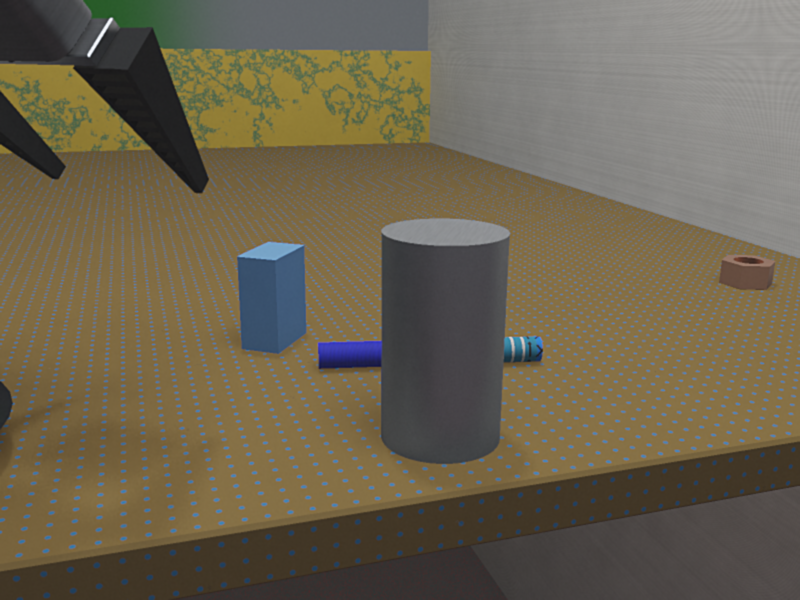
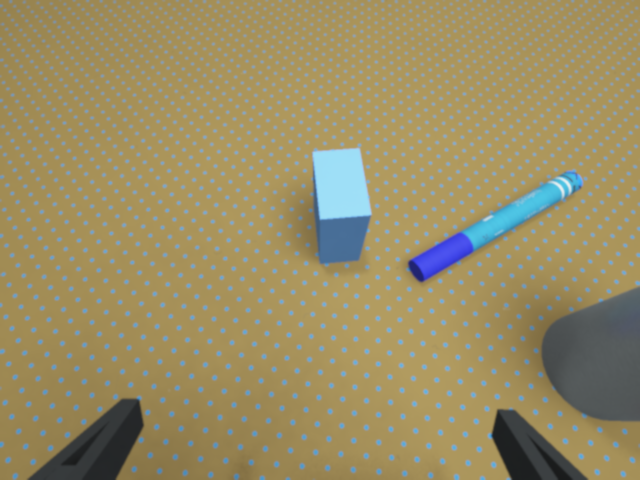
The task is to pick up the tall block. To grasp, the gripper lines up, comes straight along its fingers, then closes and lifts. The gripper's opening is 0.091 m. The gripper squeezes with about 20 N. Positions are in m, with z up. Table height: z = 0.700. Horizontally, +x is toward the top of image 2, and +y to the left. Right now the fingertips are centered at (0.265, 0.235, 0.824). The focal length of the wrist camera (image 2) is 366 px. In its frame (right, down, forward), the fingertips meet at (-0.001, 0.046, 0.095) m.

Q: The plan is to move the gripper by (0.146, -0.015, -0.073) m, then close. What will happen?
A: It's held firmly, and lifts cleanly.
